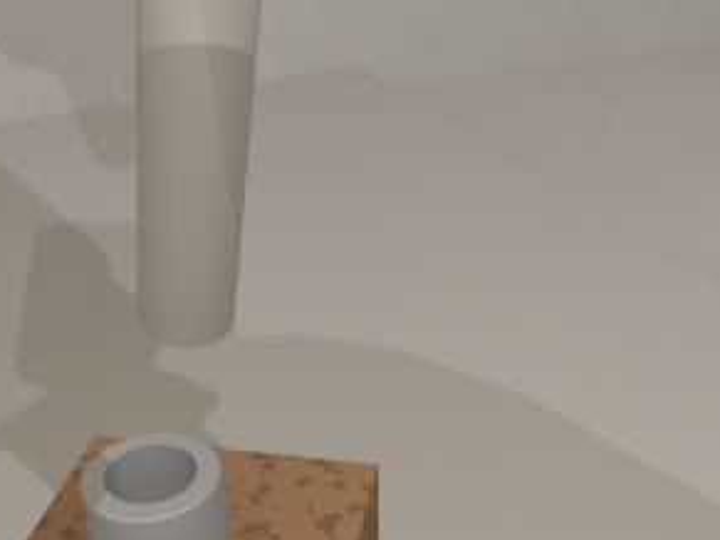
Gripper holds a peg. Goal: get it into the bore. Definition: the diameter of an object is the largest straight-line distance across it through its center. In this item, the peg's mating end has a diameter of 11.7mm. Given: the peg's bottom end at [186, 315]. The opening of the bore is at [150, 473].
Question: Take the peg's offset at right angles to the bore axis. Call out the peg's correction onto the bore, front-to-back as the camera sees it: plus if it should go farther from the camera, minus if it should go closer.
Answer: -3.8 mm
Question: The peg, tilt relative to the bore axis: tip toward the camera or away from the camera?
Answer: away
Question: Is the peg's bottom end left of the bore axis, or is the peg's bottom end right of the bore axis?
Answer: right
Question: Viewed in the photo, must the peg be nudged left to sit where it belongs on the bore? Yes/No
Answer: Yes
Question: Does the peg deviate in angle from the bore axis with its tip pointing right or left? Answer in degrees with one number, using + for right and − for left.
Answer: -7
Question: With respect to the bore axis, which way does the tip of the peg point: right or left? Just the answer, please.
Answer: left
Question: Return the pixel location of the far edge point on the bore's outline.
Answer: [147, 445]
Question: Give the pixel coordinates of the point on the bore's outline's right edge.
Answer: [197, 465]
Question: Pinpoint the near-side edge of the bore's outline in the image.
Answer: [154, 502]
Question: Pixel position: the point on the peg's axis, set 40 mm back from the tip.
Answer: [198, 8]
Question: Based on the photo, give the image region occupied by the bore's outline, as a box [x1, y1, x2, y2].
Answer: [103, 444, 197, 503]
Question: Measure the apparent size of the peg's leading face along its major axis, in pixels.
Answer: 96 px
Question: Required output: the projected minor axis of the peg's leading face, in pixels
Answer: 64 px
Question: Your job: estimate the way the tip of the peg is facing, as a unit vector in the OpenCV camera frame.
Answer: [-0.17, 0.68, 0.71]
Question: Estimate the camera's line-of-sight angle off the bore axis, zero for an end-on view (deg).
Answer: 52°
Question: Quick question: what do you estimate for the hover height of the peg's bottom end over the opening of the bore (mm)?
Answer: 20.5 mm
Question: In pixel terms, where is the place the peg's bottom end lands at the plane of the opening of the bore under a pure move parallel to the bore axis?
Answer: [203, 446]
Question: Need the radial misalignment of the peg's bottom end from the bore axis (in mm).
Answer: 8.3 mm
